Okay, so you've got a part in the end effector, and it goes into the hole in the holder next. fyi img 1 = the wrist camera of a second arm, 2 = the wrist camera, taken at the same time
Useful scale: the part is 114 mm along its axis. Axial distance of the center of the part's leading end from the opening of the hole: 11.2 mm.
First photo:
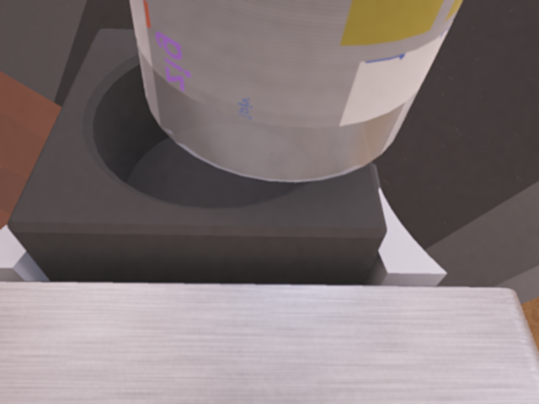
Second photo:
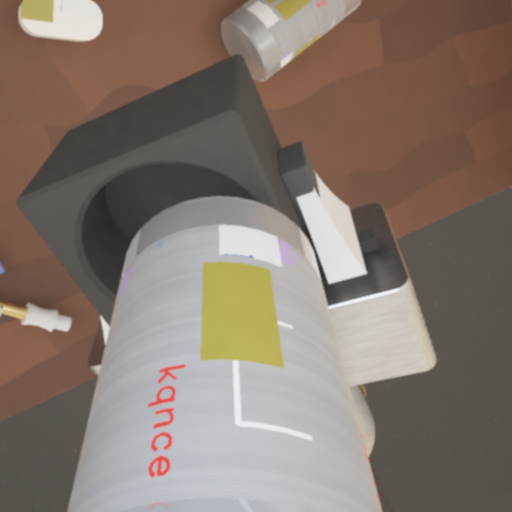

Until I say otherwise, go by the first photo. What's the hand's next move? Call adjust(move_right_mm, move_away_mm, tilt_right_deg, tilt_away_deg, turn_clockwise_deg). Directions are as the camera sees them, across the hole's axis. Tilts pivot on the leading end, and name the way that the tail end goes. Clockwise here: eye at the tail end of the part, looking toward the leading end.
adjust(-15.2, 7.0, -4, 2, 0)
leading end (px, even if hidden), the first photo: (276, 89)
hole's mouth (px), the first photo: (218, 106)
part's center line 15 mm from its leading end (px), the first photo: (284, 34)
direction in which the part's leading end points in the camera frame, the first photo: [-0.11, 0.59, 0.80]
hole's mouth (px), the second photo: (174, 252)
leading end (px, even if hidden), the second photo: (219, 273)
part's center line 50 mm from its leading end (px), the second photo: (221, 400)
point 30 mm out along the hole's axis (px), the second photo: (161, 311)
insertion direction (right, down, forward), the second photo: [0.12, -0.56, 0.82]
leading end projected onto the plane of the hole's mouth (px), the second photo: (221, 253)
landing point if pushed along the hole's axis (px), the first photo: (273, 123)
